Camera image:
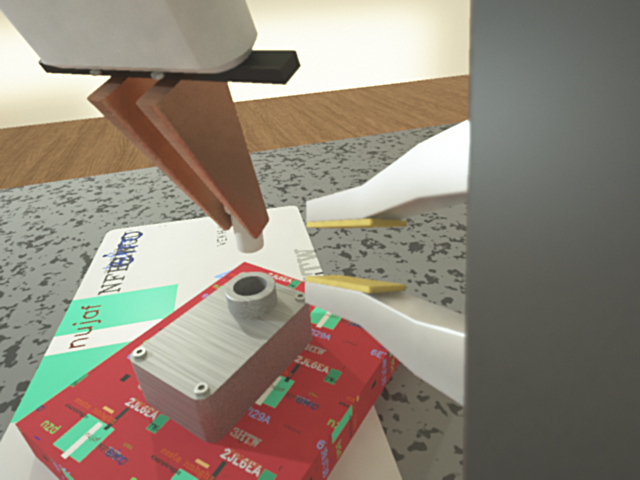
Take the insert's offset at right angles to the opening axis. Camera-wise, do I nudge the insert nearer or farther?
nearer
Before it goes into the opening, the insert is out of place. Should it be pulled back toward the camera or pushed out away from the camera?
Pulled back
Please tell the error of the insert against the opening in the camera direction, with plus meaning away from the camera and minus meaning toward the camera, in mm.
+4 mm
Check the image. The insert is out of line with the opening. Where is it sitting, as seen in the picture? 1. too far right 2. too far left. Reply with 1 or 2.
1
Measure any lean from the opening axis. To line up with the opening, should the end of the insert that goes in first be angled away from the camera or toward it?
toward
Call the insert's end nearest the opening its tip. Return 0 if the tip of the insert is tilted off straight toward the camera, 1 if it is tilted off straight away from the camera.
1
